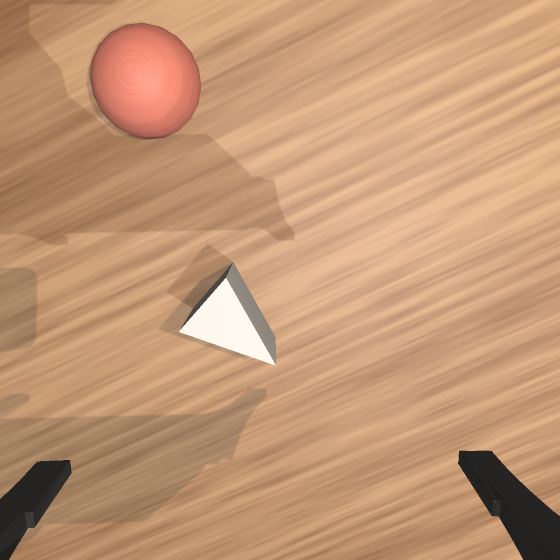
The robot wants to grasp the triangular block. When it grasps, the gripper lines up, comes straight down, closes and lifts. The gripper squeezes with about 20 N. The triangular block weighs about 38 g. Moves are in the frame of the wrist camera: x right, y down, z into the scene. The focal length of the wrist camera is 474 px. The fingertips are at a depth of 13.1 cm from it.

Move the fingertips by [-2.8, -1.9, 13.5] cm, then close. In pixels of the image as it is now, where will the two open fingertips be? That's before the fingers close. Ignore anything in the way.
[126, 338] and [317, 334]

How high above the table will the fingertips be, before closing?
2.4 cm

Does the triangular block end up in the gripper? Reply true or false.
true

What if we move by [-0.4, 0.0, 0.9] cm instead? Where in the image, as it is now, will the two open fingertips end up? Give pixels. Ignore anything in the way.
[70, 454] and [433, 445]

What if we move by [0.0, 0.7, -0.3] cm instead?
[66, 495] and [462, 485]

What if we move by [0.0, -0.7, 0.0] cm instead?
[71, 441] and [457, 432]

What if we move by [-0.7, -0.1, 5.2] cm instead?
[113, 408] and [389, 402]

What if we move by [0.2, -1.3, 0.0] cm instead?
[78, 419] and [464, 410]

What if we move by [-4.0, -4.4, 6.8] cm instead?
[47, 296] and [302, 291]
